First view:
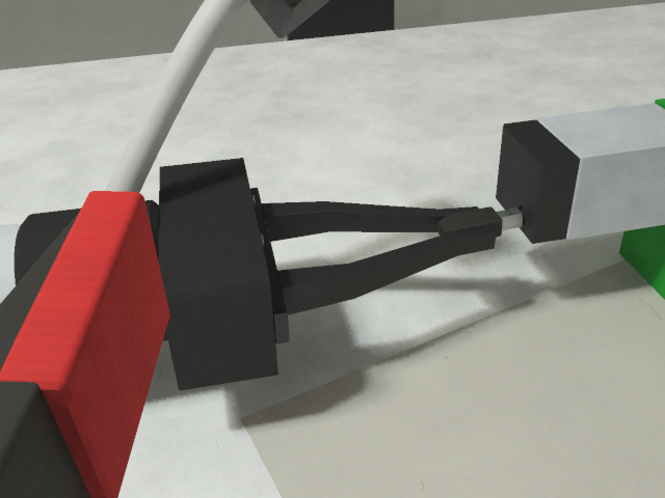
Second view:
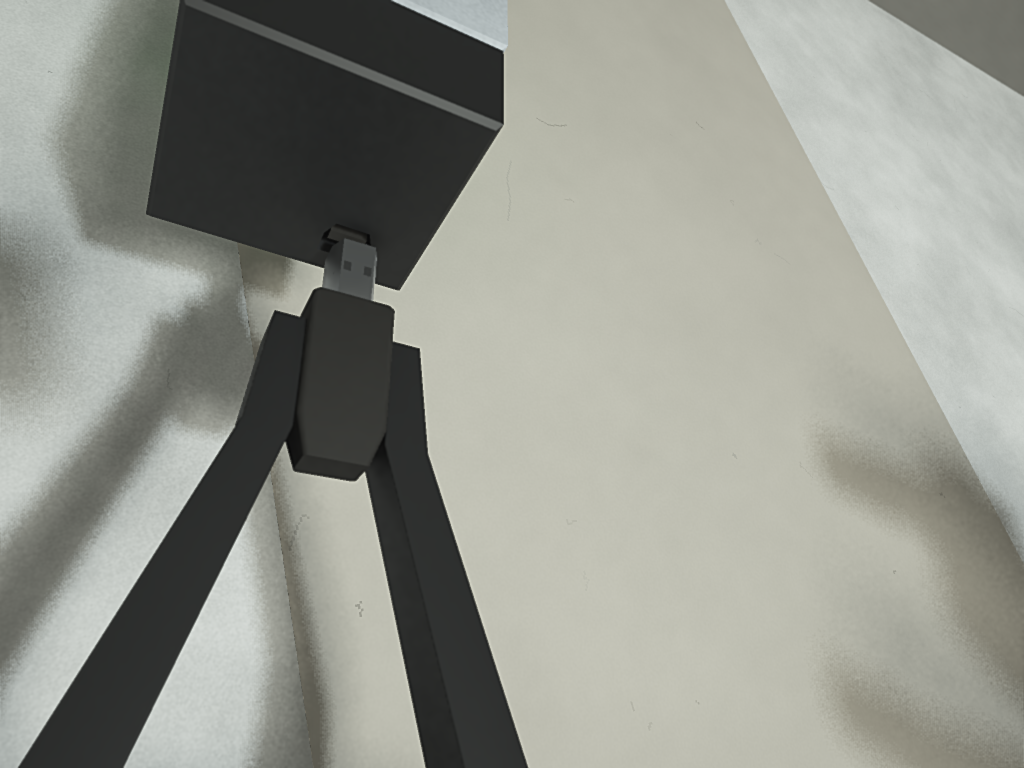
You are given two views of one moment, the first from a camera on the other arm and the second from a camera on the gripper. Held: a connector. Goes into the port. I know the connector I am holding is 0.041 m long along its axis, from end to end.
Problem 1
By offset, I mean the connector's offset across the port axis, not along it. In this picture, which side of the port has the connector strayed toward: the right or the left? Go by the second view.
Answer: It has strayed toward the right.
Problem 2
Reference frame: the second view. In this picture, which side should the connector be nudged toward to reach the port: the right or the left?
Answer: It should be nudged toward the left.
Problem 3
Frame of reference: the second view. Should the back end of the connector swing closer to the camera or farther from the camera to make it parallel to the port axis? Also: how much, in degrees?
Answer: 2.5° closer
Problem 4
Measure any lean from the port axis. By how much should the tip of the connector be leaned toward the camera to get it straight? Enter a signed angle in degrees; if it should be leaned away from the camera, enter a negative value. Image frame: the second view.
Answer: -2.5°
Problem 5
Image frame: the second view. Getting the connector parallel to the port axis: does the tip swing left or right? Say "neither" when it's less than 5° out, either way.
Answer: neither
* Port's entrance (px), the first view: [521, 214]
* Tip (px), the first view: [519, 216]
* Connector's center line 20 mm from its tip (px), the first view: [481, 224]
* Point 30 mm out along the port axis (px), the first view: [463, 222]
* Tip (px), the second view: [353, 253]
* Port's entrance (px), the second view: [346, 242]
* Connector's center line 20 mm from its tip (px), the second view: [343, 351]
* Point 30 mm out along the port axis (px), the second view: [326, 389]
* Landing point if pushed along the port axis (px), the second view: [354, 246]
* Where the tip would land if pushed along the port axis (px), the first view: [522, 215]
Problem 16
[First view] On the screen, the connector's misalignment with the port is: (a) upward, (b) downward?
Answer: (b) downward
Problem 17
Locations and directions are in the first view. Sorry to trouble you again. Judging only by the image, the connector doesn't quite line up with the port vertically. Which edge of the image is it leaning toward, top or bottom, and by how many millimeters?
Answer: Bottom, 1 mm
